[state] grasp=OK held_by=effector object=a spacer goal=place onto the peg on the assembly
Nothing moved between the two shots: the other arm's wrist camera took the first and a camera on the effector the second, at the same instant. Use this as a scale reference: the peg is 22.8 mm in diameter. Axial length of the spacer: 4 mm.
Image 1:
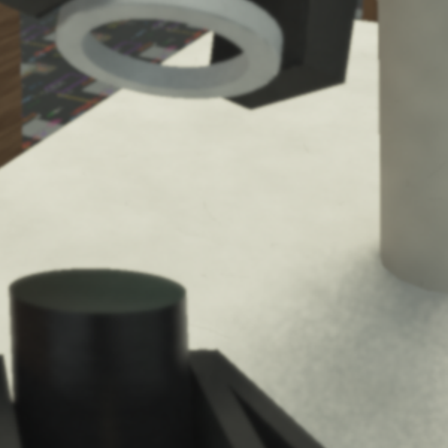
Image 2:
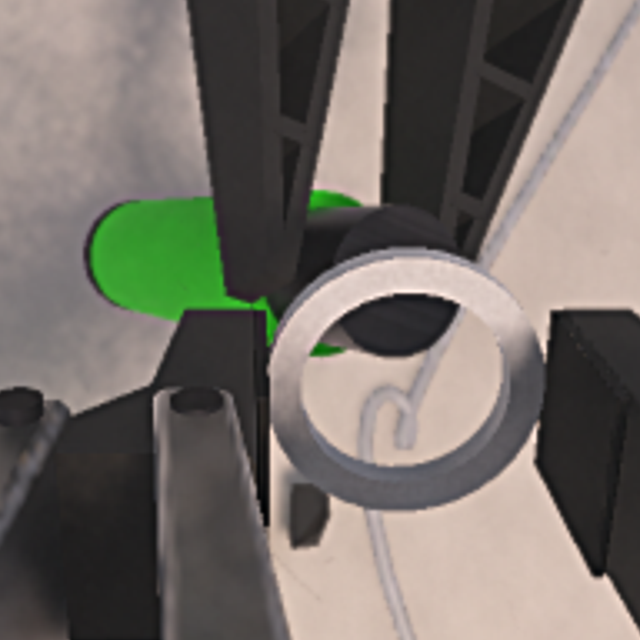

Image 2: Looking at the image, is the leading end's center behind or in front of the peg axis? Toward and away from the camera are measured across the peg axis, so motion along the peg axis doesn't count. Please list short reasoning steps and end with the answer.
Image 2: leading end at [400, 376], peg at [399, 282]
Image 1: leading end at [162, 56], peg at [95, 288]
Let g be the gap along the axis, d the offset away from image 2's camera, and s the offset downward in image 2
s ≈ 12.1 mm
In image 2 it looks 1.4 mm out along the axis: 0.52 g + 0.85 d - 0.06 s = 1.4
In image 1 it looks 33.1 mm out along the axis: 0.97 g - 0.08 d + 0.24 s = 33.1
Solving: g = 29.8 mm, d = -15.7 mm
=> in front
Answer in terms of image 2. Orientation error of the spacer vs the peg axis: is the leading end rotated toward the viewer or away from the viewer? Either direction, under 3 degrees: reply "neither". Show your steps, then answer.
Leading end at [400, 376]
10 mm back along its center line: [412, 414]
If it were straight, that would be at [448, 389]
The difference has a component of 25.0 px toward the viewer
At about 7.82 px/mm, that's 25.0 / 7.82 = 3.2 mm
Its rear end leans asin(3.2 / 10) = 19° that way, so its leading end points away from the viewer
=> away
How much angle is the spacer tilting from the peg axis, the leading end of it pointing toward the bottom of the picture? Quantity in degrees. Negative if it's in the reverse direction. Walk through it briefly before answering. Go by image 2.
Leading end at [400, 376]
10 mm back along its center line: [412, 414]
If it were straight, that would be at [448, 389]
The difference has a component of 30.8 px toward the bottom of the picture
At about 9.23 px/mm, that's 30.8 / 9.23 = 3.3 mm
Its rear end leans asin(3.3 / 10) = 19° that way, so its leading end points toward the top of the picture
=> -19
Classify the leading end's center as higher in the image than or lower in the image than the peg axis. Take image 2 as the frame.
lower
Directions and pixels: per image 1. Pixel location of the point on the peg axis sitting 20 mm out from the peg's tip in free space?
[89, 136]
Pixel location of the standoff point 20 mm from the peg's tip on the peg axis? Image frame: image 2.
[478, 290]
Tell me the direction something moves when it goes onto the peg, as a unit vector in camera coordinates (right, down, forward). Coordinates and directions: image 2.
[-0.39, -0.10, 0.92]
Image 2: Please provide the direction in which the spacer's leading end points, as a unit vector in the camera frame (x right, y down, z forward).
[0.00, -0.37, 0.93]
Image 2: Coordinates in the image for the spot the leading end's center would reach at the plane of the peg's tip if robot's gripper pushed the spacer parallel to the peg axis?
[291, 348]
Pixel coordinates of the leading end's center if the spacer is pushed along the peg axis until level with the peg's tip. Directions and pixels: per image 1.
[171, 260]
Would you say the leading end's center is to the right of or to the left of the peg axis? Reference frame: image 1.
right
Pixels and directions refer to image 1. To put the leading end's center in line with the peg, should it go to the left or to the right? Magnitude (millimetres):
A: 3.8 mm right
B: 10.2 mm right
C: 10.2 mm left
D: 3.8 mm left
C
